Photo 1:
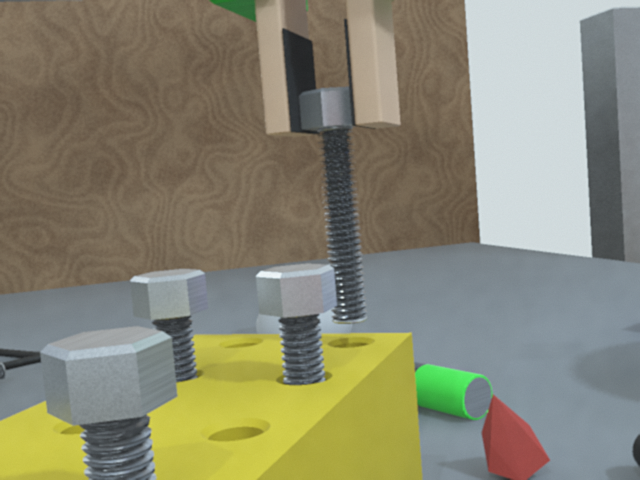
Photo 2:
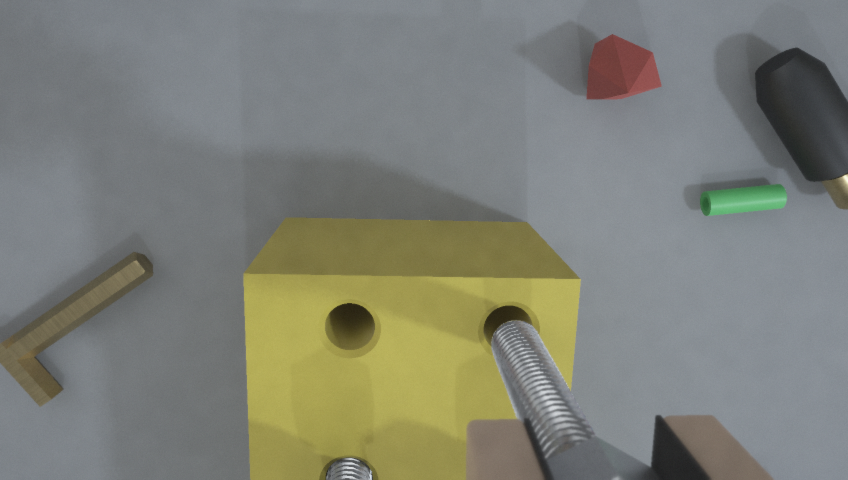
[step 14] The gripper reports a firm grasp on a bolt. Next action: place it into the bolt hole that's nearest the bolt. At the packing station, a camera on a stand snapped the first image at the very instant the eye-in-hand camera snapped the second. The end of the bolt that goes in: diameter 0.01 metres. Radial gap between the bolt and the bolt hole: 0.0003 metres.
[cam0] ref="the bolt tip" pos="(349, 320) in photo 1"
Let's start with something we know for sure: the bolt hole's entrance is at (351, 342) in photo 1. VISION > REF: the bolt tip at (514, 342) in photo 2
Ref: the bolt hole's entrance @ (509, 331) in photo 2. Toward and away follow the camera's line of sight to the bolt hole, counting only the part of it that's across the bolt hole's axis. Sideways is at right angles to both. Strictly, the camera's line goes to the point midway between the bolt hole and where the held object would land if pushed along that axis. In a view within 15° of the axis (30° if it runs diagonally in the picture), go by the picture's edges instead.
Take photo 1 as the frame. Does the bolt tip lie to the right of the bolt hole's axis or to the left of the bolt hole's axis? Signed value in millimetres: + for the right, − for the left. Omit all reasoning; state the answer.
0.1
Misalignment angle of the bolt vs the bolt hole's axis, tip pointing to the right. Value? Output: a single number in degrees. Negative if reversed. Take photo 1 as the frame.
0
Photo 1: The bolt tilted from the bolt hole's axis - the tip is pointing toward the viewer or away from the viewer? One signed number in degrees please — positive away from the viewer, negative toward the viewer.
0
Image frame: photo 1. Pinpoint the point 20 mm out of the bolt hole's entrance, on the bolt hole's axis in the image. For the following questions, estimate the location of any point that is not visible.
(345, 270)
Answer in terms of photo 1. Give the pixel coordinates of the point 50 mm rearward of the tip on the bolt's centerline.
(335, 136)
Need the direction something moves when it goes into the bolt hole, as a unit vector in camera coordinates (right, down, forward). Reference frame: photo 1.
[0.08, 0.99, 0.09]
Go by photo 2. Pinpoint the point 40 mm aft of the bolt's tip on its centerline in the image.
(564, 447)
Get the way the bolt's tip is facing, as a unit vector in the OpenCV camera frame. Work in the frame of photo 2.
[-0.05, -0.24, 0.97]
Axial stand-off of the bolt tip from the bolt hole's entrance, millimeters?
6.0 mm
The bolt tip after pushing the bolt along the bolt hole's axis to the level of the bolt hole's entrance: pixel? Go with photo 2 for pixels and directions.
(509, 331)
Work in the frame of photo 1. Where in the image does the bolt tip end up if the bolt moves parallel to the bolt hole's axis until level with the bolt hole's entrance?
(351, 342)
